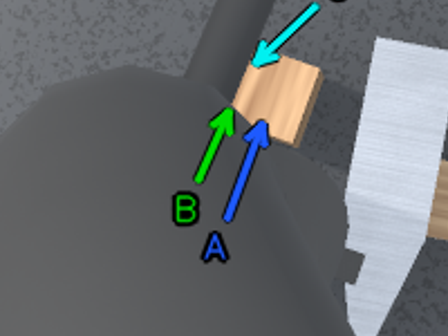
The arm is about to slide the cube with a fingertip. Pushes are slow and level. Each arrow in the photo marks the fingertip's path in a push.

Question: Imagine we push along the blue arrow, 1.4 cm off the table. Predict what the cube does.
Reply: It slides along with almost no turn.

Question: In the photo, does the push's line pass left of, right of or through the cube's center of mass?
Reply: Through it

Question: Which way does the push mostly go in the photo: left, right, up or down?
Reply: up
